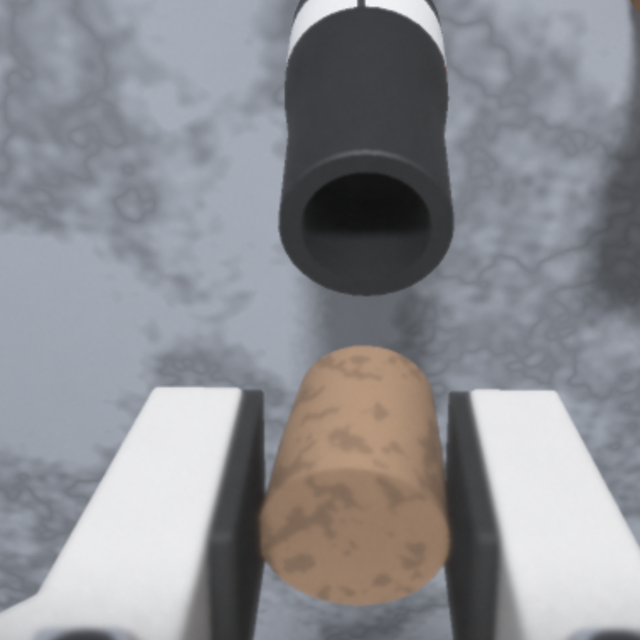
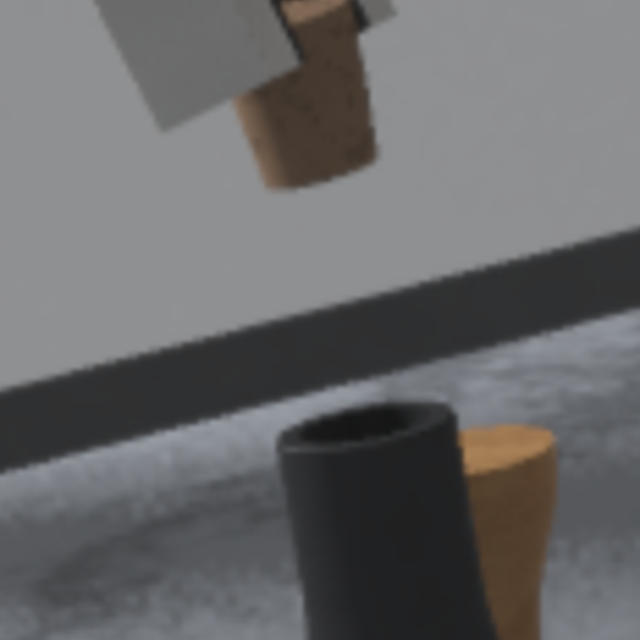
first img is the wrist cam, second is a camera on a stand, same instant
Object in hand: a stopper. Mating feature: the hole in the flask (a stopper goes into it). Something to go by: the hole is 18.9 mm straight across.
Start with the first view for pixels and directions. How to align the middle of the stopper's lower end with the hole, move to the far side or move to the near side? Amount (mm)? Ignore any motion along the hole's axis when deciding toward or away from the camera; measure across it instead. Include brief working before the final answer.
The first view: leading end at [366, 400], hole at [366, 228]
The second view: leading end at [322, 171], hole at [365, 424]
Let g be the gap along the axis, d the offset away from the first view's camera, and s the offset to the right in the first view
s ≈ 0.0 mm
In the first view it looks 20.2 mm out along the axis: 0.56 g + 0.83 d = 20.2
In the second view it looks 35.1 mm out along the axis: 0.97 g - 0.1 d + 0.2 s = 35.1
Solving: g = 36.2 mm, d = -0.1 mm
Answer: far side, 0.1 mm
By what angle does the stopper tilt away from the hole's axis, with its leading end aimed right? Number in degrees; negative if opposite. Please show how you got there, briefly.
Leading end at [366, 400]
20 mm back along its center line: [354, 523]
If it were straight, that would be at [366, 533]
The difference has a component of 11.5 px left
At about 9.73 px/mm, that's 11.5 / 9.73 = 1.2 mm
Its back end leans asin(1.2 / 20) = 3° that way, so its leading end points right
Answer: 3
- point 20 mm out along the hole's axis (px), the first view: [366, 315]
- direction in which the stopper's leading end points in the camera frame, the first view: [0.04, -0.55, 0.83]
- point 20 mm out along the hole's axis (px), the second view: [341, 285]
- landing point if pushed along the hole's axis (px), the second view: [364, 424]
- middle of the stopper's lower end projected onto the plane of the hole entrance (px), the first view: [366, 227]
